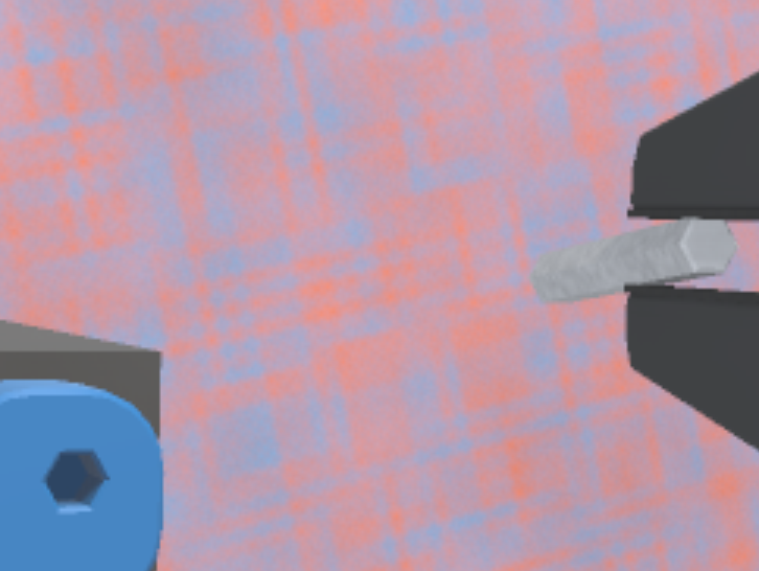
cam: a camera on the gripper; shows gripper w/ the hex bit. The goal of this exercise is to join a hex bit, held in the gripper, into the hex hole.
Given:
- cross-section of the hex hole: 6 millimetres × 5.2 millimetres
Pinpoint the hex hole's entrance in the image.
(76,481)
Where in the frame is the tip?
(553,278)
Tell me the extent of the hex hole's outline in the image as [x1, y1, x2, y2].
[47, 454, 103, 508]
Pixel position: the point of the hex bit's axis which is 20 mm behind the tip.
(645,258)
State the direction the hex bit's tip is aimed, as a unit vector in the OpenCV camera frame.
[-0.34, 0.07, 0.94]
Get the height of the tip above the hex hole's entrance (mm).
34.1
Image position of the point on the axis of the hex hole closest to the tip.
(190,529)
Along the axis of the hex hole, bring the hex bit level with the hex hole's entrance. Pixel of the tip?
(397,268)
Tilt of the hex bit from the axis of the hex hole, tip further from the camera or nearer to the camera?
Further
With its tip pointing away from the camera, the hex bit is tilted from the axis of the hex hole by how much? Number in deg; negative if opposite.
7.8
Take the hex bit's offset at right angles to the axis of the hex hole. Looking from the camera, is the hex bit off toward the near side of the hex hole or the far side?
Far side
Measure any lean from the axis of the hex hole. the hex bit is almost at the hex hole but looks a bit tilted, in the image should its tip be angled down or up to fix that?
its tip should be angled up.
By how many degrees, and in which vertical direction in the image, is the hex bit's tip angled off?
5.1° down
